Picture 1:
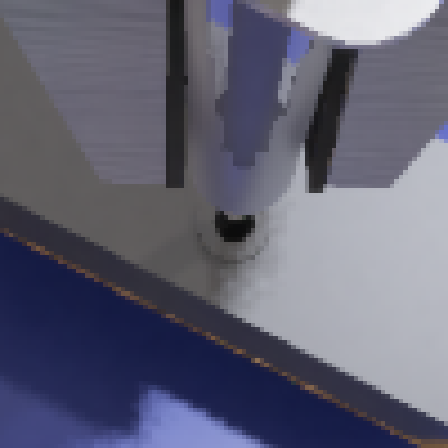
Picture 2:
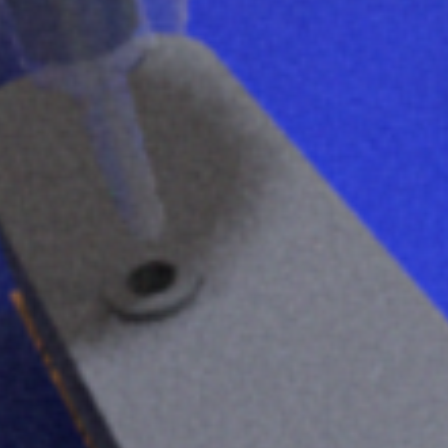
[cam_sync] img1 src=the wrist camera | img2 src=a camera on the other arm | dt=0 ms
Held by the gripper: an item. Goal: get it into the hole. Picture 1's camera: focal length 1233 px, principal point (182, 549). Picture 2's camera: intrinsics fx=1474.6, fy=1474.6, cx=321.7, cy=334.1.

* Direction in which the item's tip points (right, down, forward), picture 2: [0.17, 0.73, 0.66]
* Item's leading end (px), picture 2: (145, 228)
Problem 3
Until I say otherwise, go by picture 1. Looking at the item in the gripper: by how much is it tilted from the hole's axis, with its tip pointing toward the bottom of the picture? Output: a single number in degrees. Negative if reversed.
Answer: 0
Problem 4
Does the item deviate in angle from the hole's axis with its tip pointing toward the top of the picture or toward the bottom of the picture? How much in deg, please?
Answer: 0°
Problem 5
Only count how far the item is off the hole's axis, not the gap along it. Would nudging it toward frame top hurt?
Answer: Yes
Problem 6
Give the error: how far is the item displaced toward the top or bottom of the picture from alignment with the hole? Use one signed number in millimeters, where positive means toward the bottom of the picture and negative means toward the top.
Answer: -1.3 mm
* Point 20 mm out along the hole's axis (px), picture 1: (241, 189)
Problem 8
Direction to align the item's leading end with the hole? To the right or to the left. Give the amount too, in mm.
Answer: 0.0 mm
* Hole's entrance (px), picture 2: (151, 278)
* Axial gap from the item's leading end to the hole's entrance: 6.4 mm
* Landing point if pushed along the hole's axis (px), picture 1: (234, 213)
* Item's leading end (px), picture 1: (236, 203)
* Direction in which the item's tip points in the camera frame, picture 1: [0.01, -0.05, 1.00]
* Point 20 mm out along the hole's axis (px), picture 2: (105, 135)
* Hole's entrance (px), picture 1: (234, 222)
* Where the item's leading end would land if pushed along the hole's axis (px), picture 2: (159, 271)
